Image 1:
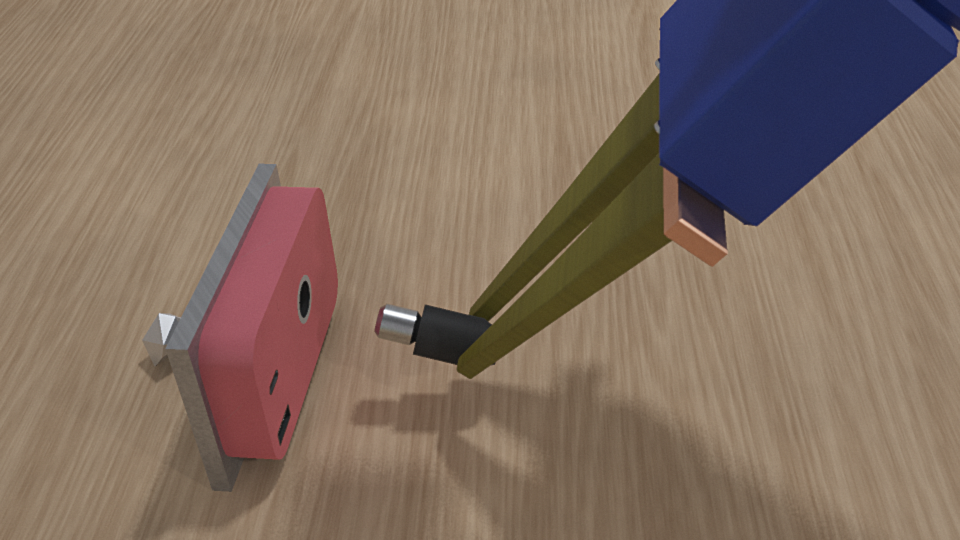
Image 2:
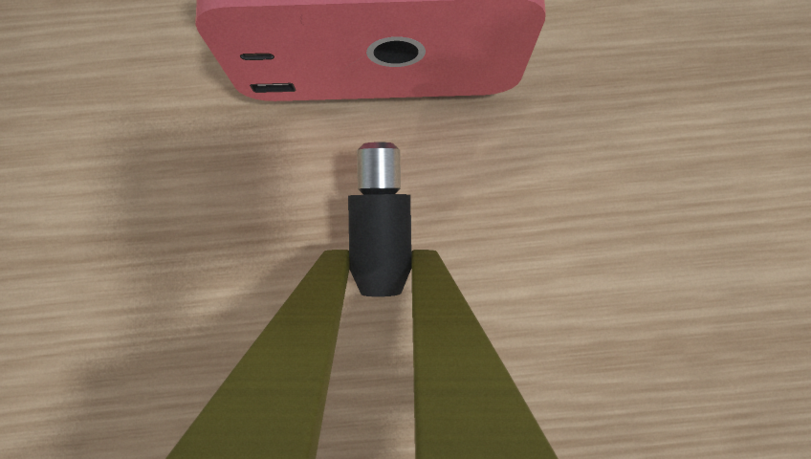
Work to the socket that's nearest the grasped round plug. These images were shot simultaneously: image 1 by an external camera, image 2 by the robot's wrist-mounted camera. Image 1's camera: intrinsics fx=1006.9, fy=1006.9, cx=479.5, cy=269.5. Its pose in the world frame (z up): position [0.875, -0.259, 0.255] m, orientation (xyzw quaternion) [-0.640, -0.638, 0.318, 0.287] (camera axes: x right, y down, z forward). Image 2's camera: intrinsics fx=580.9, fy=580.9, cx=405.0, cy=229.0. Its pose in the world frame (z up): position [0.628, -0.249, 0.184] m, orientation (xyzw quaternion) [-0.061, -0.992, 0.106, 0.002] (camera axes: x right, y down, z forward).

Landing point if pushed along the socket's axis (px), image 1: (301, 316)
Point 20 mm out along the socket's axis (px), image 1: (363, 301)
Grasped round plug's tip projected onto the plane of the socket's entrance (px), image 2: (376, 57)
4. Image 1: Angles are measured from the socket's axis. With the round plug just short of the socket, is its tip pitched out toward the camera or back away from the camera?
Out toward the camera
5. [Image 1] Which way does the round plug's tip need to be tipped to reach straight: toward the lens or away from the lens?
Away from the lens, by 9°.
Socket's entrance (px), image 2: (396, 52)
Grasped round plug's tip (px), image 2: (378, 143)
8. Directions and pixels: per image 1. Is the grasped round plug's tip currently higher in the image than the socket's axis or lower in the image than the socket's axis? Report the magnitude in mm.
6 mm lower
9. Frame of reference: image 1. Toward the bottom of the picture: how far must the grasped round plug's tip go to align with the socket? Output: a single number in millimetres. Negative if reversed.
-6
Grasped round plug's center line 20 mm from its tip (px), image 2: (379, 217)
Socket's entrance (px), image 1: (304, 299)
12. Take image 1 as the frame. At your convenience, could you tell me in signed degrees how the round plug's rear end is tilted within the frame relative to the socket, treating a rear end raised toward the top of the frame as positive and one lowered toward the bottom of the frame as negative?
-11°
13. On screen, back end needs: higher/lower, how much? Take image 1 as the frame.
Higher, 11°
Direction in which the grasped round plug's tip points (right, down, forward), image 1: [-0.97, -0.24, -0.04]
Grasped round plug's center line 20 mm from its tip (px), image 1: (436, 333)
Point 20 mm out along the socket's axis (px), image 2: (397, 120)
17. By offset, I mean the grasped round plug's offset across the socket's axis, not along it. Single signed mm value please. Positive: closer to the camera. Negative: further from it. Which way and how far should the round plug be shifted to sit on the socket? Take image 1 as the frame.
-2
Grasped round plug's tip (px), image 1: (377, 319)
